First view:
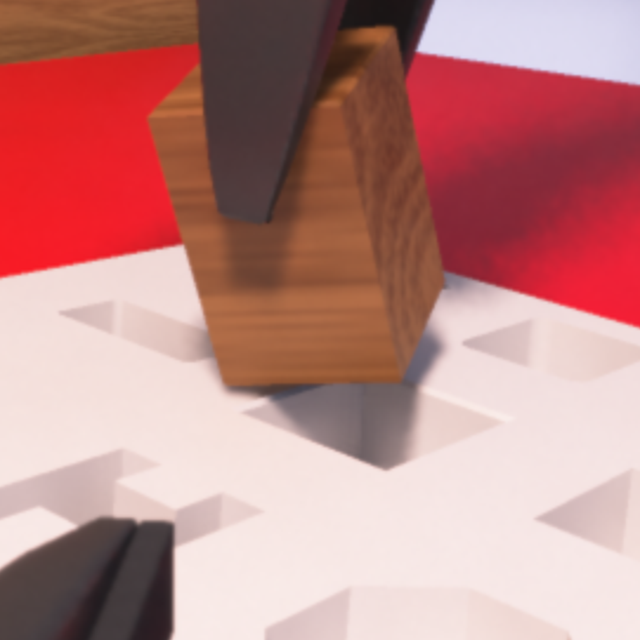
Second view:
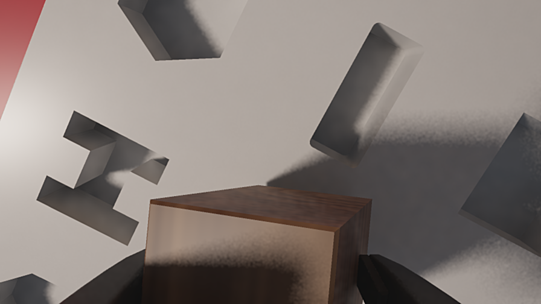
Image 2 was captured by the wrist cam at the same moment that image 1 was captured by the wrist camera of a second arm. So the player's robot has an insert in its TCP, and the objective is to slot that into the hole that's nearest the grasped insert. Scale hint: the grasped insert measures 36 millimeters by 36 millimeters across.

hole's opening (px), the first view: (375, 413)
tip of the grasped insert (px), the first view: (339, 334)
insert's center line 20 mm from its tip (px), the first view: (318, 248)
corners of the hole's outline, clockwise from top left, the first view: (236, 408), (366, 367), (509, 417), (385, 468)
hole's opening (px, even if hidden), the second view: (269, 265)
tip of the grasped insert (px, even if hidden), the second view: (307, 249)
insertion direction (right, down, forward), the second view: [0.05, -0.18, 0.98]
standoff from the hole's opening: 10.8 mm
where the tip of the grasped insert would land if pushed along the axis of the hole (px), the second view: (306, 235)
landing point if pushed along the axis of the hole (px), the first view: (335, 384)

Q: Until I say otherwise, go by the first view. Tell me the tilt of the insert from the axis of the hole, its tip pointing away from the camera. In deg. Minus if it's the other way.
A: +14

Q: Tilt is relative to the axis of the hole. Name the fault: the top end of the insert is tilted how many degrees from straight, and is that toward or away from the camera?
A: 14 degrees toward the camera

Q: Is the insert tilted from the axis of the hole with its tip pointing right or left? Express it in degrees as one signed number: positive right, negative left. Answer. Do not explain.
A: +15

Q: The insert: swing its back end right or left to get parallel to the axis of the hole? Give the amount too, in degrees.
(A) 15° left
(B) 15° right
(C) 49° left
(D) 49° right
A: B

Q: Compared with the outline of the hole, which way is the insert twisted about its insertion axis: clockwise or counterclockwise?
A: It's twisted counterclockwise.

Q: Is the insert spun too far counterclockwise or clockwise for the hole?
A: Counterclockwise

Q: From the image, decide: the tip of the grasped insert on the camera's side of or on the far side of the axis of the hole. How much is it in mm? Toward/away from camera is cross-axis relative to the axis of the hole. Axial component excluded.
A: 14.4 mm to the far side

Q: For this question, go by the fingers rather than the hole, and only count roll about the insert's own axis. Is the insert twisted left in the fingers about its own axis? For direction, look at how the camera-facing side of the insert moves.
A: yes

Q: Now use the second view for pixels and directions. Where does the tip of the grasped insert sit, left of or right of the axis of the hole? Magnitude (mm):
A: 12.3 mm right

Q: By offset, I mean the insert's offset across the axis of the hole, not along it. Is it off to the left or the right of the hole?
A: right
